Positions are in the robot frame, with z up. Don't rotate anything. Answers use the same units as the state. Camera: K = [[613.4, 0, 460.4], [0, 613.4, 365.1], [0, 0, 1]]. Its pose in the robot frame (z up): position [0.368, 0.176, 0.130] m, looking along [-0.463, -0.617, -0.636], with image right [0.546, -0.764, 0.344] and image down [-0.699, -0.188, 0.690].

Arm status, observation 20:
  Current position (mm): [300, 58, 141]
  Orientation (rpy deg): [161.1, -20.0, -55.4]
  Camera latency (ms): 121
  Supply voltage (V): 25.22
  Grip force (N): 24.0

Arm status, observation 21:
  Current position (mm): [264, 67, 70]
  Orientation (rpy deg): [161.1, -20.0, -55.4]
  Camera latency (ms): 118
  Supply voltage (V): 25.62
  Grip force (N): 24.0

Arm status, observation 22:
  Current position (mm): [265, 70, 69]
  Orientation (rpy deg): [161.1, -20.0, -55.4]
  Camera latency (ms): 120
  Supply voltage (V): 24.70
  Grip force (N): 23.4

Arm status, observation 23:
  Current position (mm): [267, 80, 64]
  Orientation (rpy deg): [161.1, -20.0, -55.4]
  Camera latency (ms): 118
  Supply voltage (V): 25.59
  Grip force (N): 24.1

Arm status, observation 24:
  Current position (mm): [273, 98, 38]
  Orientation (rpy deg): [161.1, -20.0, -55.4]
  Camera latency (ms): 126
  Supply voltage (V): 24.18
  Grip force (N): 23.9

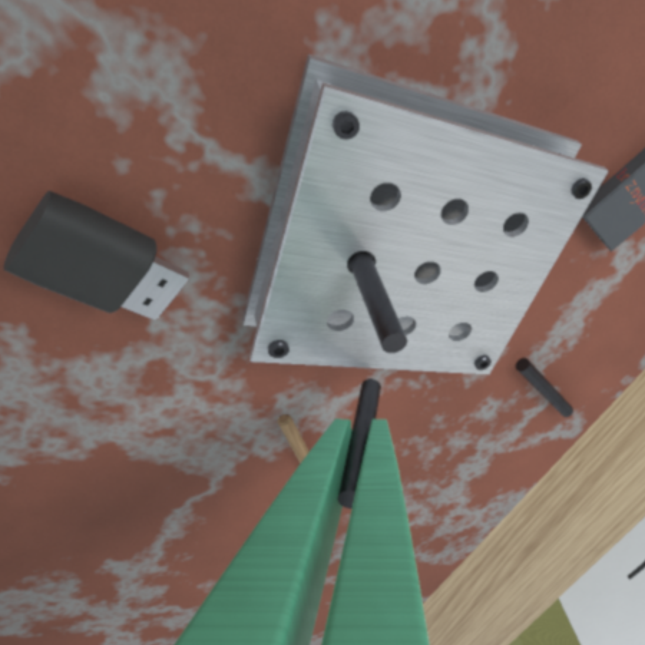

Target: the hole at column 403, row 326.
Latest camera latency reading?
126 ms
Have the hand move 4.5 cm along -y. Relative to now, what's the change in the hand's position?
[0, -45, 0]
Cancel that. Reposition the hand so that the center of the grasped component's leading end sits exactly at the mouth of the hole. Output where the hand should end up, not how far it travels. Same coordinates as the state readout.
[292, 98, 35]
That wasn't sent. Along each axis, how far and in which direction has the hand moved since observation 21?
[9, 31, -32]
